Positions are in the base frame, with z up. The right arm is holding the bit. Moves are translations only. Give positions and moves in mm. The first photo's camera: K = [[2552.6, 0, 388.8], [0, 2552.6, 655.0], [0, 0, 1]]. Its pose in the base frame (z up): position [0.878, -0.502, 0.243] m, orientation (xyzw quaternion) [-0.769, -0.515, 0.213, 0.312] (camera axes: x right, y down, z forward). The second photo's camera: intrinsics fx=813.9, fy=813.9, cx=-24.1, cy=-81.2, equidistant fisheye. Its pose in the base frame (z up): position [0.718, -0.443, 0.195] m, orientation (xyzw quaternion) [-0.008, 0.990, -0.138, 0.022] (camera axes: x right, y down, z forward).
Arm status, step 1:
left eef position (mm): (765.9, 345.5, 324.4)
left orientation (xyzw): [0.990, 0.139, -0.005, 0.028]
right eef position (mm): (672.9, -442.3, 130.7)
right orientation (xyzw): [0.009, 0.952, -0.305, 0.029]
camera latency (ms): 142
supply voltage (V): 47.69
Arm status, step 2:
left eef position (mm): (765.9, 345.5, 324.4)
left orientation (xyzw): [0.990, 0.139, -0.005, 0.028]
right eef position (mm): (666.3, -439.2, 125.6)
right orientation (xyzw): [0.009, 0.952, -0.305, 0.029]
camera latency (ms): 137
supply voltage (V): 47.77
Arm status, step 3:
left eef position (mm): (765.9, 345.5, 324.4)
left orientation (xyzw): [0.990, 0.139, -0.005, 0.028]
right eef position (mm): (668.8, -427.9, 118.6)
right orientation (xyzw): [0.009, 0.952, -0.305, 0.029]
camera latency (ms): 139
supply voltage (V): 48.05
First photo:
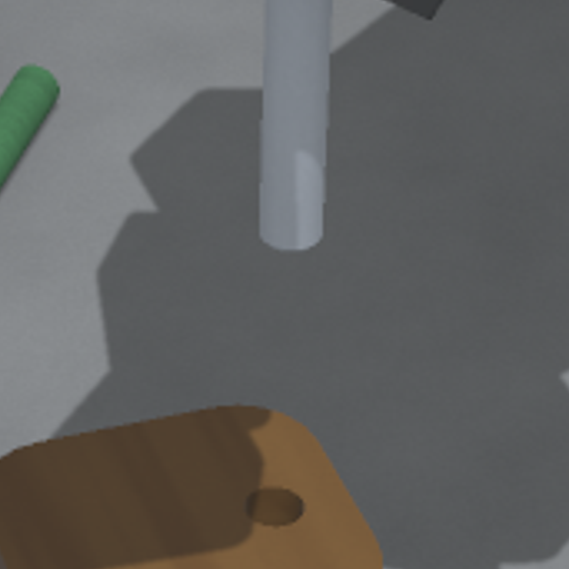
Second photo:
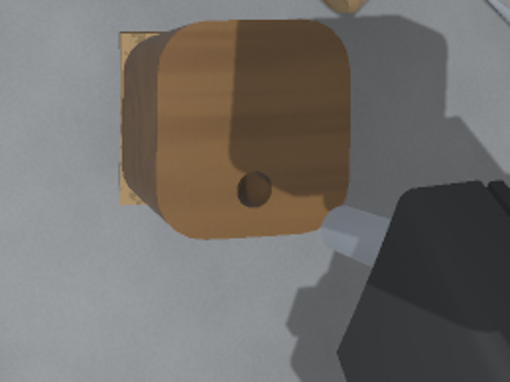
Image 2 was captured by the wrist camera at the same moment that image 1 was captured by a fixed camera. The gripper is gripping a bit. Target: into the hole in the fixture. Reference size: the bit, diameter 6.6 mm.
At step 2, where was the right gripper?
(666.3, -439.2, 125.6)

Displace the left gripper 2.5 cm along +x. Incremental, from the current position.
(25.0, 0.0, 0.0)
